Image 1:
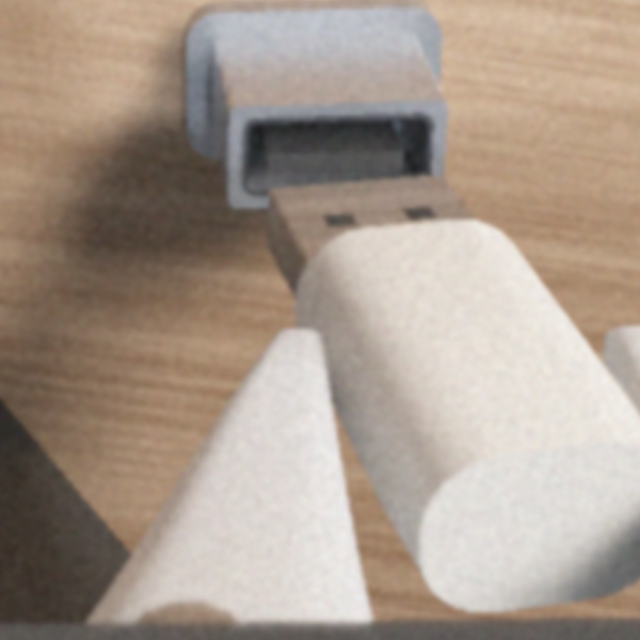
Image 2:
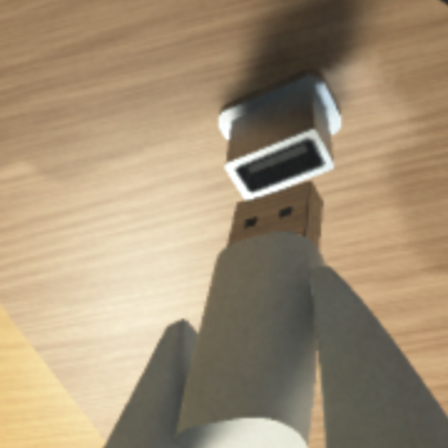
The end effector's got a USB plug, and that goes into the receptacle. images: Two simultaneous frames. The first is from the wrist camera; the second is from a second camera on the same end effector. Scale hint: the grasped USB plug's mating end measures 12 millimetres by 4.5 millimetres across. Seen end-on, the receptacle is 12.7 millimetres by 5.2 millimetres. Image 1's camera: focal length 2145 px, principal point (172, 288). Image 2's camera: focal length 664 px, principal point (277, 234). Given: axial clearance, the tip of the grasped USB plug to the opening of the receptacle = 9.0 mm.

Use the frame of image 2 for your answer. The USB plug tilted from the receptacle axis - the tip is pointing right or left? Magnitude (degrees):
6° right
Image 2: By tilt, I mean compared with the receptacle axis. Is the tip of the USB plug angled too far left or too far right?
Too far right
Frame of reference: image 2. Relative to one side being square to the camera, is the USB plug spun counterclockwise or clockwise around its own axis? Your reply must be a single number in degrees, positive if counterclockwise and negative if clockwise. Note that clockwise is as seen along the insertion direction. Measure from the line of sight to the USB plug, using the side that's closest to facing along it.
+32
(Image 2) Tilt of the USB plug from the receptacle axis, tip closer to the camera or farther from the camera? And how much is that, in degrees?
3° closer
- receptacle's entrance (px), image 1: (337, 154)
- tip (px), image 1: (355, 211)
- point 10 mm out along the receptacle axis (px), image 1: (358, 216)
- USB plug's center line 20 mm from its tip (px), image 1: (444, 355)
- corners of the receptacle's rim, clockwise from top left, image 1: (248, 123), (429, 117), (425, 185), (247, 191)
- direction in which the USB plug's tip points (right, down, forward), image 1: [-0.18, -0.45, 0.87]
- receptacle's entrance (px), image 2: (279, 166)
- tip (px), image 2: (279, 201)
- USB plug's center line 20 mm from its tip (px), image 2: (262, 308)
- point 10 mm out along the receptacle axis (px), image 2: (279, 206)
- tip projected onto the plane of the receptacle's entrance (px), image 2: (279, 165)
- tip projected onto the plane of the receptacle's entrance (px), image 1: (336, 155)
